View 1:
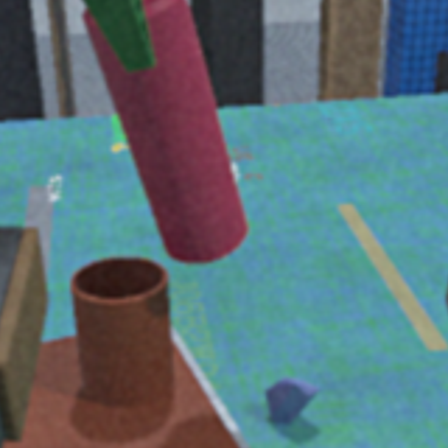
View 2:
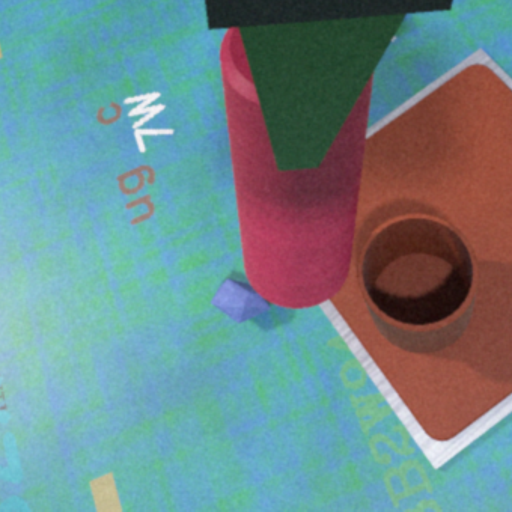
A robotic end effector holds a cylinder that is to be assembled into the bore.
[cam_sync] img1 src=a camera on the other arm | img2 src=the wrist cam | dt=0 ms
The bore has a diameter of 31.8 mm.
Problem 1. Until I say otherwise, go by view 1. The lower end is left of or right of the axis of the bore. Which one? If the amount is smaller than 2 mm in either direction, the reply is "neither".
right
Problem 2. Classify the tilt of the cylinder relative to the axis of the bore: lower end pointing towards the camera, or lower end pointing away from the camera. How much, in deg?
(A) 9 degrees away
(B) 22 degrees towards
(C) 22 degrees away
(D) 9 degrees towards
A
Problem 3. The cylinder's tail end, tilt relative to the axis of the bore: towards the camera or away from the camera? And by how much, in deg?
towards, 9 degrees
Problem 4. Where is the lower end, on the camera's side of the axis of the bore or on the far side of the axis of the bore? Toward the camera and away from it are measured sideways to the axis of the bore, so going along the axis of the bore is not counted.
camera's side
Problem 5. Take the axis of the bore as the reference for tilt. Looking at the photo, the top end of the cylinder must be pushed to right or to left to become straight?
right
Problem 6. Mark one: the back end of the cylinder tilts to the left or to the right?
left
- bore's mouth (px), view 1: (119,277)
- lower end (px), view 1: (207,240)
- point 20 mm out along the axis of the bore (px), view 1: (114,225)
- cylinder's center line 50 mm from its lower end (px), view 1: (166,110)
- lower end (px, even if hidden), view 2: (296,262)
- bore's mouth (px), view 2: (416,270)
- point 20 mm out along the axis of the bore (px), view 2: (415,251)
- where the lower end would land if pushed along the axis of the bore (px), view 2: (306,277)
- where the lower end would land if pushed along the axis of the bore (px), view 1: (208,285)
